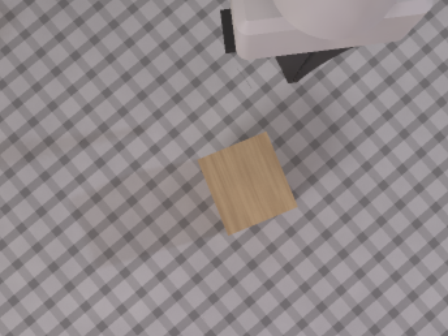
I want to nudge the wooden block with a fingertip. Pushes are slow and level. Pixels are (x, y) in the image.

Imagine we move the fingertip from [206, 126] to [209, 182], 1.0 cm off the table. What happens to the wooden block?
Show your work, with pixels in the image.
In the image, it goes mostly down.
The center of mass is at [246, 185].
The push's line passes left of the center of mass.
Pushing down, left of the center of mass, turns it counterclockwise.
Answer: It slides, and turns counterclockwise by about 25° (seen from above).
